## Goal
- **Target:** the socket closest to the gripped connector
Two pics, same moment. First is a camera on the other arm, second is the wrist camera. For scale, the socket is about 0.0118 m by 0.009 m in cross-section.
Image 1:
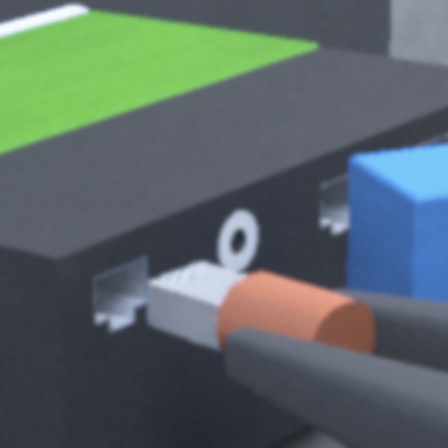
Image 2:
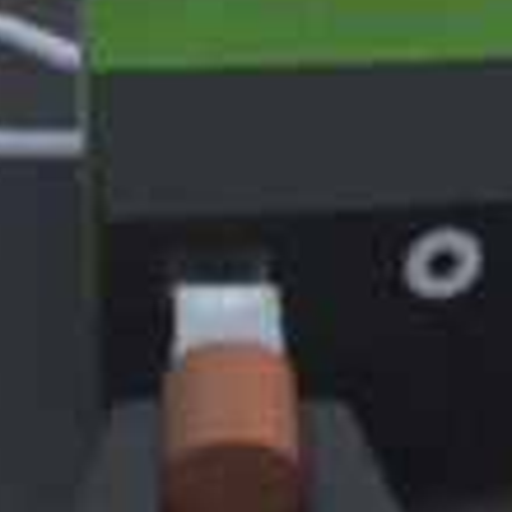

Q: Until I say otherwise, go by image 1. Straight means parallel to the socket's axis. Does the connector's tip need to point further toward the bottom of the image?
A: Yes
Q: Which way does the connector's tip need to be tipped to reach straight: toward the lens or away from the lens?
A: Toward the lens, by 5°.
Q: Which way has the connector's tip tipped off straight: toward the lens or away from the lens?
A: Away from the lens, by 5°.
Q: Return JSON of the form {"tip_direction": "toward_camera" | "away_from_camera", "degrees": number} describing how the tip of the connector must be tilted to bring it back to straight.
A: {"tip_direction": "toward_camera", "degrees": 5}
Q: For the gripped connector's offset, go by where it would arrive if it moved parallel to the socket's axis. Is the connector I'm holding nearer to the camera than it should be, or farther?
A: It's nearer than it should be.
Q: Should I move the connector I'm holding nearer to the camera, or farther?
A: I should move it farther.
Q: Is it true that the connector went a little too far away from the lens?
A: No
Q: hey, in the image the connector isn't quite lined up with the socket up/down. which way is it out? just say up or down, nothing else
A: up
